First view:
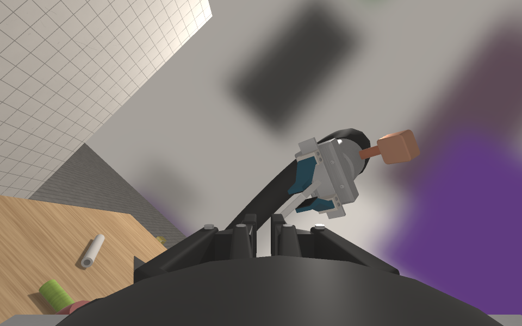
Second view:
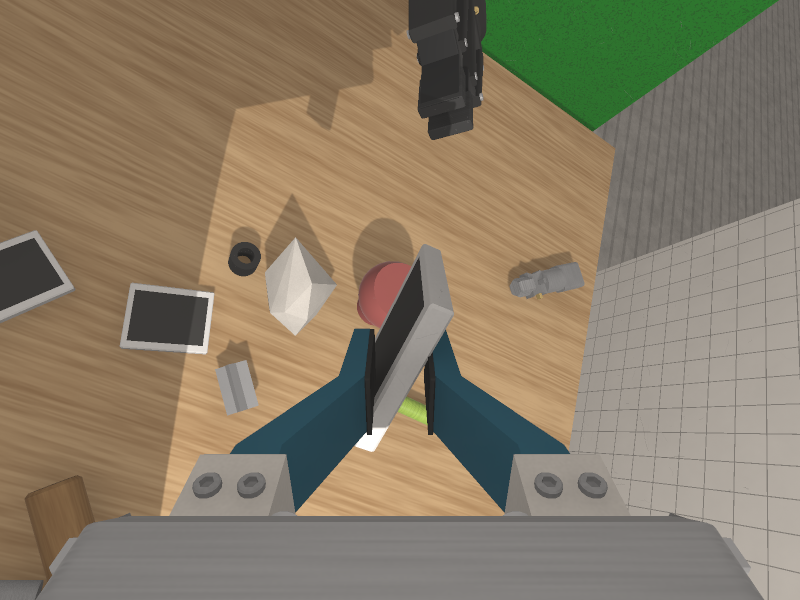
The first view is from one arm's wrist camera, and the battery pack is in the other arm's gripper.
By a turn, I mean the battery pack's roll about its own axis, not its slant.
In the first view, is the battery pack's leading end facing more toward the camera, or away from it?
Toward
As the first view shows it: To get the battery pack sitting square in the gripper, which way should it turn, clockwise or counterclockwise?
Clockwise
